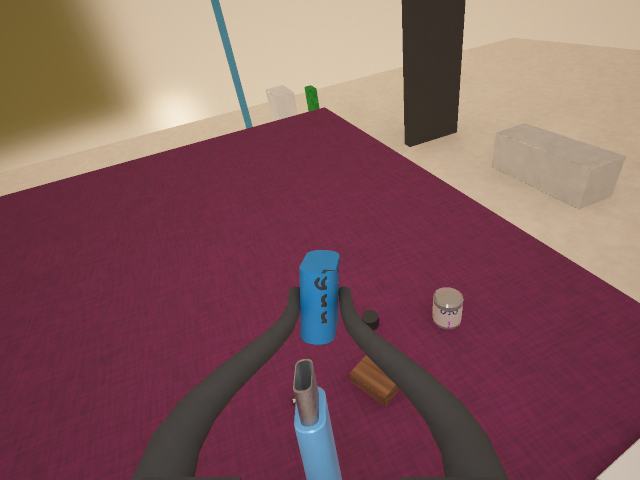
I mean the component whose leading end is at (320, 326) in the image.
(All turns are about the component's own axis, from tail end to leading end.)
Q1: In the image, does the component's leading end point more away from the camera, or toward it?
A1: away
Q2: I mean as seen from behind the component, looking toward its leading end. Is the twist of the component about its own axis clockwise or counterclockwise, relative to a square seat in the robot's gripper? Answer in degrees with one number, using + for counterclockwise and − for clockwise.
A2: -7.9
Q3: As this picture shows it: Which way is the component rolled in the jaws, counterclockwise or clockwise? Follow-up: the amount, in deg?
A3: clockwise, 7.9°
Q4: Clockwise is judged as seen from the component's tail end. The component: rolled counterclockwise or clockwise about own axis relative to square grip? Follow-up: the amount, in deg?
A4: clockwise, 7.9°
